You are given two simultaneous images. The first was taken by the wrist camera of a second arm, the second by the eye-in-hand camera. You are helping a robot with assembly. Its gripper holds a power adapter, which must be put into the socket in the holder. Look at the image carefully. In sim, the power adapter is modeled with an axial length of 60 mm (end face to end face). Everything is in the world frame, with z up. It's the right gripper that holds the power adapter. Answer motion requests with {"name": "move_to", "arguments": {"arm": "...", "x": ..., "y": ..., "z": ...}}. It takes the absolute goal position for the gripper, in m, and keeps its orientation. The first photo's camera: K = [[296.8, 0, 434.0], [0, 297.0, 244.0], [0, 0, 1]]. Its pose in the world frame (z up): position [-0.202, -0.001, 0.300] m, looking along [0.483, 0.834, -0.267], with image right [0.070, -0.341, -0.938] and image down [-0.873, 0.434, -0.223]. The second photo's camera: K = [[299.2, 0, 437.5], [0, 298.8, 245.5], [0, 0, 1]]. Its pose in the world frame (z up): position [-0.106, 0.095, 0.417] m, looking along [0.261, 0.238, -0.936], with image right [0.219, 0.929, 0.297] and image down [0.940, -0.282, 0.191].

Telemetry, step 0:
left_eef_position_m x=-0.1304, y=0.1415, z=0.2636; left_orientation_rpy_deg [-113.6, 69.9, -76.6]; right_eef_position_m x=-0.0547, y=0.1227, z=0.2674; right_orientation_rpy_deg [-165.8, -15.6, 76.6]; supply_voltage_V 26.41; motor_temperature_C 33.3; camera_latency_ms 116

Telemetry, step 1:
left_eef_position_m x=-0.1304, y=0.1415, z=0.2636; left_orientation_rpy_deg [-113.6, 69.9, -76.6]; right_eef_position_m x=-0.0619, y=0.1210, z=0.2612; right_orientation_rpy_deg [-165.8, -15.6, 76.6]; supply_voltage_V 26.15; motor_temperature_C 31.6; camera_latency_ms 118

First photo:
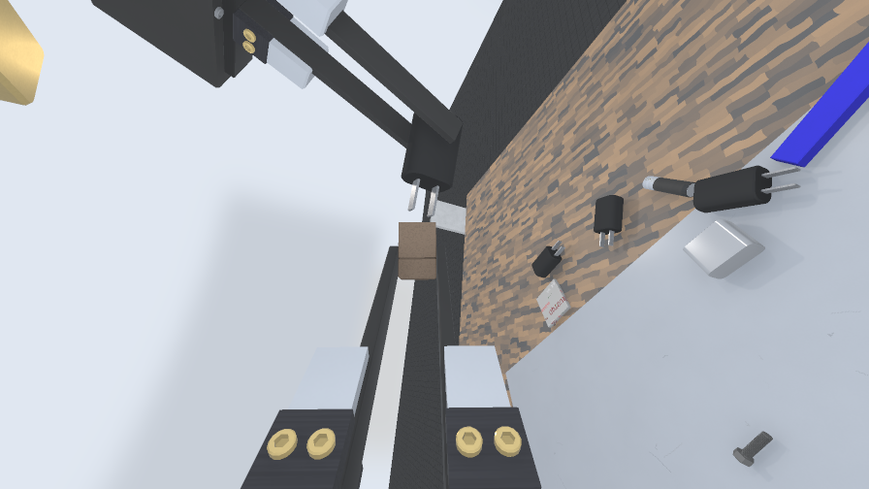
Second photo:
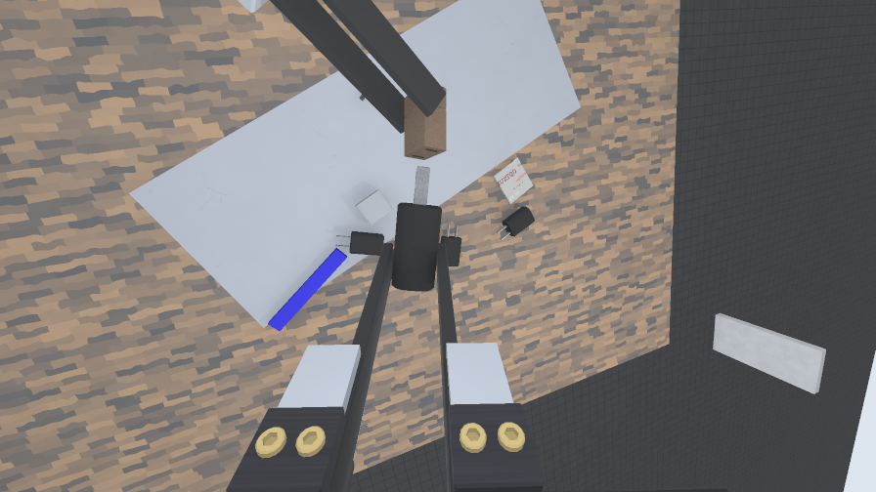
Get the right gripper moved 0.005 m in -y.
{"name": "move_to", "arguments": {"arm": "right", "x": -0.0619, "y": 0.1160, "z": 0.2612}}
